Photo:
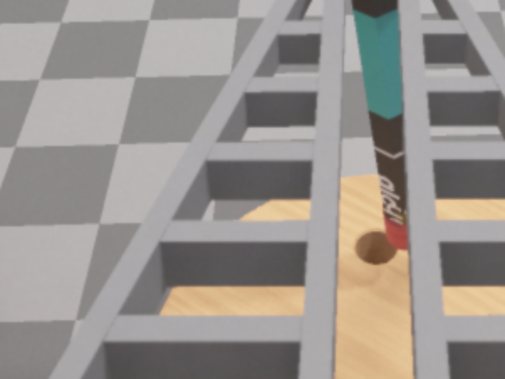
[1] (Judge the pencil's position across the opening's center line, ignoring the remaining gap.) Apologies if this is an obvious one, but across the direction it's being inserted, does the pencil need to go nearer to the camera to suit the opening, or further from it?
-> further
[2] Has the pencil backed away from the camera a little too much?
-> No
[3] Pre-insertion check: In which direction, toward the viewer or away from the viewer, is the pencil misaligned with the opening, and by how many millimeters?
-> Toward the viewer, 6.6 mm
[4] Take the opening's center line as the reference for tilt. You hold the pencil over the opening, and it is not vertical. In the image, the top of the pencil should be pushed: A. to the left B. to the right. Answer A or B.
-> B
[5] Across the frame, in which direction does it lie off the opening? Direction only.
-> right
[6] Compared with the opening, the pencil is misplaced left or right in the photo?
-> Right
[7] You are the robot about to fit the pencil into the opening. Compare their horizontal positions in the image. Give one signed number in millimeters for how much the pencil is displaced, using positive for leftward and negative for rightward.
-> -6.9 mm
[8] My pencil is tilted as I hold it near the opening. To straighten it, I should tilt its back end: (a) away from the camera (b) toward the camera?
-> a
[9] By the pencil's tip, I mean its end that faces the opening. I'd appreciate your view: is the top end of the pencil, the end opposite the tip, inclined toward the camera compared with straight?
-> Yes
